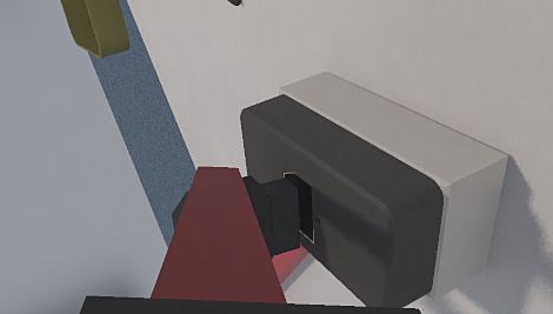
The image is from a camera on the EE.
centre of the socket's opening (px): [298, 204]
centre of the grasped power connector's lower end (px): [289, 208]
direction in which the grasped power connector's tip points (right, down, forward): [0.94, -0.24, 0.23]
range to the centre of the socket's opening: 16.4 cm
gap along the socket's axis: 0.26 cm
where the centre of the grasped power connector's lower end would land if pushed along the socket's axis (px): [296, 205]
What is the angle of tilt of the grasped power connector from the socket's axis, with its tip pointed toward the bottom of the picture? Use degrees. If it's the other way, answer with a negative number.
8.1
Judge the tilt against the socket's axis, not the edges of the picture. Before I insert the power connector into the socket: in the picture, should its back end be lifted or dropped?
Dropped
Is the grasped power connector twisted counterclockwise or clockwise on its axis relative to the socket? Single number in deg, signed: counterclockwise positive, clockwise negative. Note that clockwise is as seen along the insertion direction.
5.4
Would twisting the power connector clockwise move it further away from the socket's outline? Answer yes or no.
No
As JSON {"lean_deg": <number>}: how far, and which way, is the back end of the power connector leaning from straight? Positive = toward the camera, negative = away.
{"lean_deg": -3.2}
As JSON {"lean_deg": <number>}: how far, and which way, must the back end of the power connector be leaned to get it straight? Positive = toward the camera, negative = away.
{"lean_deg": 3.2}
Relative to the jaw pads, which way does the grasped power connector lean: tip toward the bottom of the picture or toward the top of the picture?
up
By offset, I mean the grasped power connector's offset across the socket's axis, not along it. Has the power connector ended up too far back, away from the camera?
Yes
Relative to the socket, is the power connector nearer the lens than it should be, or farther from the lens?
Farther
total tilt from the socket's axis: 8.7°
